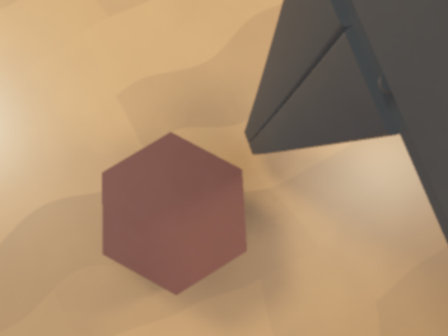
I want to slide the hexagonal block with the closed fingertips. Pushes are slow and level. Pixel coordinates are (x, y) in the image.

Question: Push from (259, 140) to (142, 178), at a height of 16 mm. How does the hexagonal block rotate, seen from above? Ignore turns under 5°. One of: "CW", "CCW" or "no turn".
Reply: CCW
